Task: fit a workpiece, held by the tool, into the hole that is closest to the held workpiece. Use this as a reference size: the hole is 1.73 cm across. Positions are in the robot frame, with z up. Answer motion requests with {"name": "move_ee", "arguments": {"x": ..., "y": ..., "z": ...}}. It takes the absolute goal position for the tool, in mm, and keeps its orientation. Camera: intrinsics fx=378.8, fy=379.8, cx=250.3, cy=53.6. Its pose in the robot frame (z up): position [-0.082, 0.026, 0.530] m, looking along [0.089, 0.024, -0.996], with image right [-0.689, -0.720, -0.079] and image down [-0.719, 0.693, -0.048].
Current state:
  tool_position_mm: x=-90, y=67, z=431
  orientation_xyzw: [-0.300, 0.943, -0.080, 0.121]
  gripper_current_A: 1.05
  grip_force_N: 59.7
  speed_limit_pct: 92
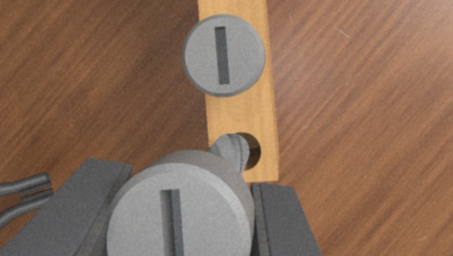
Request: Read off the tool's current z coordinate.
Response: 431
